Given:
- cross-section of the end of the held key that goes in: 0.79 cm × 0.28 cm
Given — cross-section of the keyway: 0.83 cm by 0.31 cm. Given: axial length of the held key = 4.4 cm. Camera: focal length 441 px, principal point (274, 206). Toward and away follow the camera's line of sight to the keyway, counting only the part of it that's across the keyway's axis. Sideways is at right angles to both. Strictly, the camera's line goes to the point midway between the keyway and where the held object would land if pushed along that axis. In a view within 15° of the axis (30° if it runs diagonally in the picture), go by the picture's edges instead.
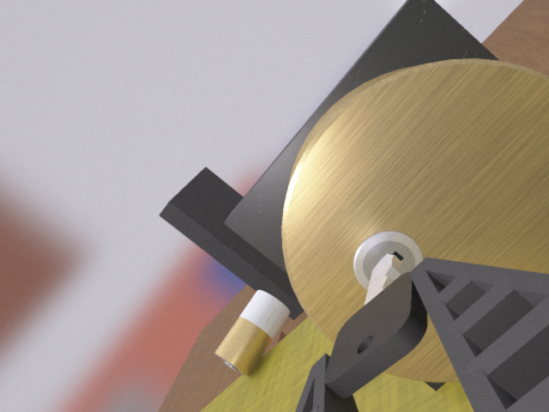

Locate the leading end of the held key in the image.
(388, 259)

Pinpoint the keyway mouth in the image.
(389, 265)

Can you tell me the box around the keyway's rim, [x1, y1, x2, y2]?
[374, 250, 404, 279]

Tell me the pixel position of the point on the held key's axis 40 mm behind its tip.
(372, 352)

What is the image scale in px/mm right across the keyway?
3.8

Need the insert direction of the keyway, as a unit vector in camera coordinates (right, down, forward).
[0.08, -0.26, 0.96]

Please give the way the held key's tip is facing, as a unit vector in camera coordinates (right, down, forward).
[0.30, -0.29, 0.91]

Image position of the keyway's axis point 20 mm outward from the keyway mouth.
(404, 299)

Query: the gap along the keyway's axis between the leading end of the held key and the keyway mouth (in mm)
4.6 mm

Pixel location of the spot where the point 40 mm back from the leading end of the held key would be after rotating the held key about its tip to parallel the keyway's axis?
(429, 348)

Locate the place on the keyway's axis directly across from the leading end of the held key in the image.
(392, 272)

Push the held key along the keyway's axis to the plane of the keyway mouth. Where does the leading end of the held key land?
(385, 253)

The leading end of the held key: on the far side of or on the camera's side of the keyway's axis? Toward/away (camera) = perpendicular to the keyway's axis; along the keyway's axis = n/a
camera's side

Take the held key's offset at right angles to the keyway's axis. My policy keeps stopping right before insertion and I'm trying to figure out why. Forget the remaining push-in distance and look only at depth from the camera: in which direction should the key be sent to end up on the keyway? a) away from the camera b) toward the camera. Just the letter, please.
a

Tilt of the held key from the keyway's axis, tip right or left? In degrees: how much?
right, 13°

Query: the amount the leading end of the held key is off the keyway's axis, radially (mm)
3.5 mm
